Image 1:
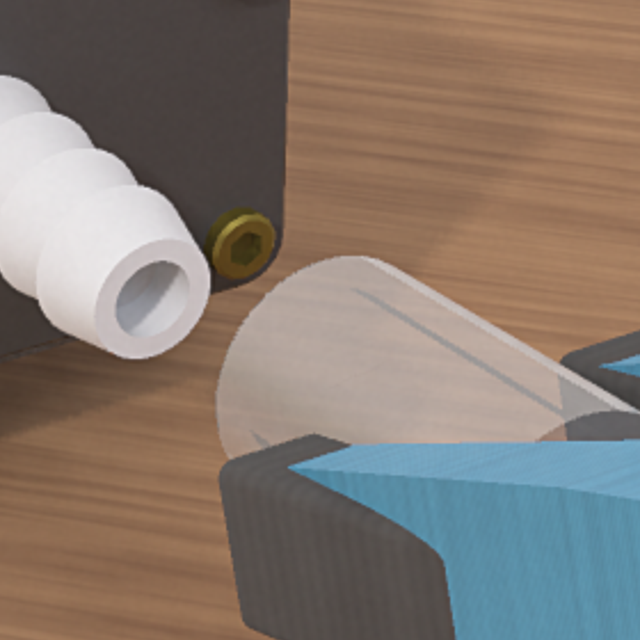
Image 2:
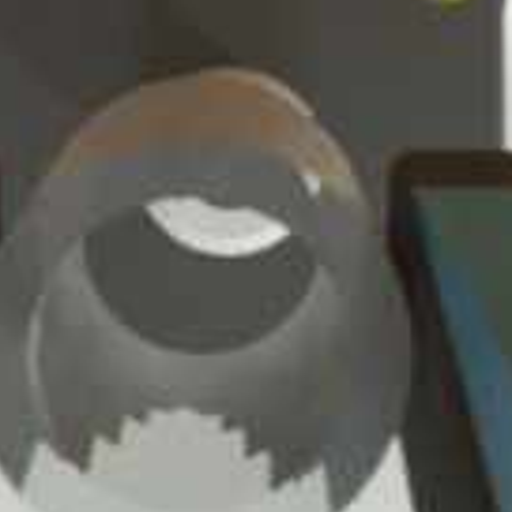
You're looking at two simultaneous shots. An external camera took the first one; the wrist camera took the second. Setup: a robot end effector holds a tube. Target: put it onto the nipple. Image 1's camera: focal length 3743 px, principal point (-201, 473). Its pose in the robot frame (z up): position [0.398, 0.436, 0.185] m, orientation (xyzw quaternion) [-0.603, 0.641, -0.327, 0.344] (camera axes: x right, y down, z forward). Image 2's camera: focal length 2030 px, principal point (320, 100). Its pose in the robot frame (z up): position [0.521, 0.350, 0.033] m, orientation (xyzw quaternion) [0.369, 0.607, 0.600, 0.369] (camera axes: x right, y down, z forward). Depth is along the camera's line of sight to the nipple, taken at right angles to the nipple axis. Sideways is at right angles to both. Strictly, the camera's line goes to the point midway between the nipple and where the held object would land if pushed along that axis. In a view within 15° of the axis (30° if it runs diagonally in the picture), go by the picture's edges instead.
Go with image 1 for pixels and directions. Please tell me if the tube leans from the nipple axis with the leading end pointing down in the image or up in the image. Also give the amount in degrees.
Down, 5°
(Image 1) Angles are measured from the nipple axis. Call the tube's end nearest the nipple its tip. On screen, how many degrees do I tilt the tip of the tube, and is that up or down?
5°, up
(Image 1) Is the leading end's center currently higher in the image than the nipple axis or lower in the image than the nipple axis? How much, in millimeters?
Higher, 4.0 mm
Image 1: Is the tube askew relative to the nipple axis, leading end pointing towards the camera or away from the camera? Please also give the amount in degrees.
Away, 4°
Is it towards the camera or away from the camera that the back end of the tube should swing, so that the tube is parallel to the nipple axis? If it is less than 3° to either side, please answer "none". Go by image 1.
Away
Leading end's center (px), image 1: (323, 376)
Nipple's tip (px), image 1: (152, 299)
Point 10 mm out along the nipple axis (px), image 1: (219, 358)
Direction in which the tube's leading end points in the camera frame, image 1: [-0.44, -0.38, 0.81]
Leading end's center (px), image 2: (202, 238)
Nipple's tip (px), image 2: (230, 163)
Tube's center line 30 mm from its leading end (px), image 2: (190, 356)
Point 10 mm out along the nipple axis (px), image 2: (233, 166)
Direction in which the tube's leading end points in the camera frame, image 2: [-0.04, -0.10, 0.99]
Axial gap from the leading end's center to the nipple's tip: 21.1 mm
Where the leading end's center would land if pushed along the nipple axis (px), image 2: (200, 219)
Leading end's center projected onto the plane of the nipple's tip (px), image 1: (175, 249)
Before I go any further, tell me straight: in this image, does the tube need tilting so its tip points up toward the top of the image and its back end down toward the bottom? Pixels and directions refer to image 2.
No
